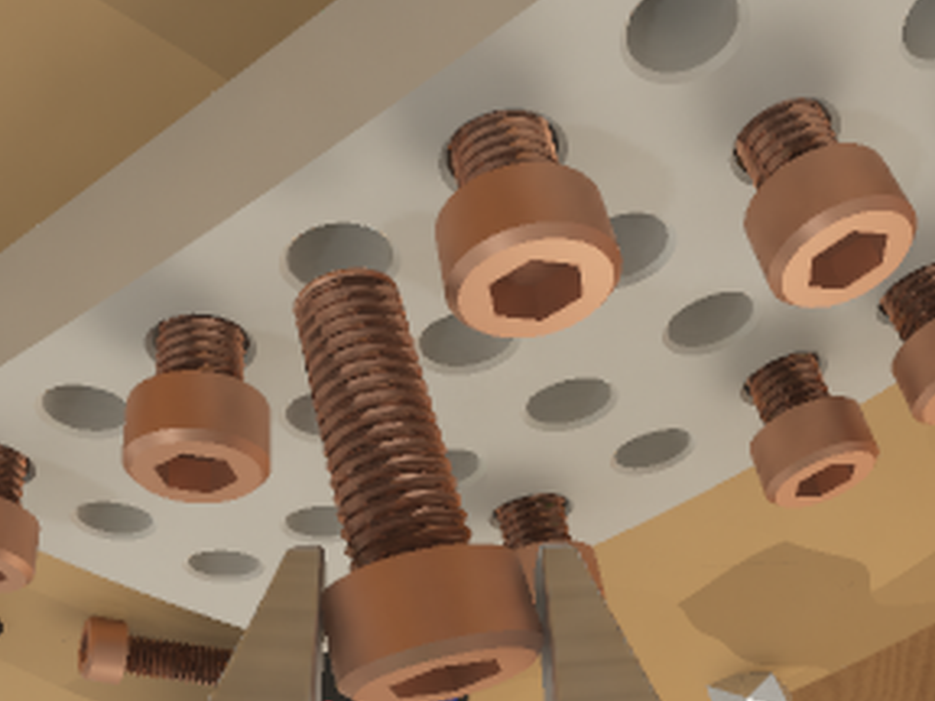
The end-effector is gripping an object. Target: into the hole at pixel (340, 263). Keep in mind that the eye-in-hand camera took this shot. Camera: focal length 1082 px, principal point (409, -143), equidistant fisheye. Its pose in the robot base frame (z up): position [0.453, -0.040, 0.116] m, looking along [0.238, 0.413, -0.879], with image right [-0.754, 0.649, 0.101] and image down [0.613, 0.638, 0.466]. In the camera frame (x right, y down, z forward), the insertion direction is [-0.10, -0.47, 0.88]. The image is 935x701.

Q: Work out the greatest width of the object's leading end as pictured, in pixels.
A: 105 px
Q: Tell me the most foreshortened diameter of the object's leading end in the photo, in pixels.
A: 59 px
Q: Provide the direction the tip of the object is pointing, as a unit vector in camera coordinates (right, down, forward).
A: [-0.23, -0.51, 0.83]
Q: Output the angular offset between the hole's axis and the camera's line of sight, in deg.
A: 49 deg
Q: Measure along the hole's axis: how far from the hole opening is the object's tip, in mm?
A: 13.6 mm
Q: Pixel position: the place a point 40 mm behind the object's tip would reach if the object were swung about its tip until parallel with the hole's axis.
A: (376, 637)
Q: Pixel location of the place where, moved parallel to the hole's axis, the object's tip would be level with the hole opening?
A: (339, 210)
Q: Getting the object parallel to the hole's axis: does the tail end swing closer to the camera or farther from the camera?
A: Closer
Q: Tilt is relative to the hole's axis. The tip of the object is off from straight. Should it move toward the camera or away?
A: away
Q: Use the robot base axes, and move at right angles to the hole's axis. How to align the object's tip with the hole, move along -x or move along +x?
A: +x
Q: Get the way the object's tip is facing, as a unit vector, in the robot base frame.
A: [0.06, -0.13, -0.99]
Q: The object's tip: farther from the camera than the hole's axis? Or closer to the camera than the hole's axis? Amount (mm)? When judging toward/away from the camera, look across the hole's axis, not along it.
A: Closer, 9.9 mm
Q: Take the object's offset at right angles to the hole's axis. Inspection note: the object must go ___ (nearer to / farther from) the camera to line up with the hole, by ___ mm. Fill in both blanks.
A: Farther from, 9.9 mm
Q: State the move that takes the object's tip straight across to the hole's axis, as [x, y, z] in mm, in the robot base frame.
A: [6.7, 7.3, 0.0]
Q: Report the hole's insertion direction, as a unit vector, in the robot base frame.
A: [0.00, 0.00, -1.00]
